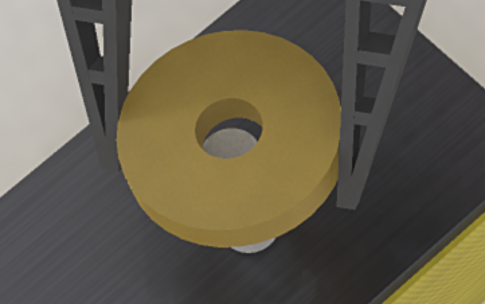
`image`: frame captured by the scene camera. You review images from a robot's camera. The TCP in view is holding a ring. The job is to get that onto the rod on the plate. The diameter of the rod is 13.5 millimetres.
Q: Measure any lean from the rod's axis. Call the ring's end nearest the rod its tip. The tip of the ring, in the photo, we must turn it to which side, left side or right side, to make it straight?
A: left
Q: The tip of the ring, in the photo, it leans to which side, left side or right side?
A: right
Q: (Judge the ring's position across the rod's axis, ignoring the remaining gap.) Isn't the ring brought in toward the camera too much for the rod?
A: Yes
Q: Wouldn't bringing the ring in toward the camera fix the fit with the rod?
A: No
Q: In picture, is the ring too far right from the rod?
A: Yes
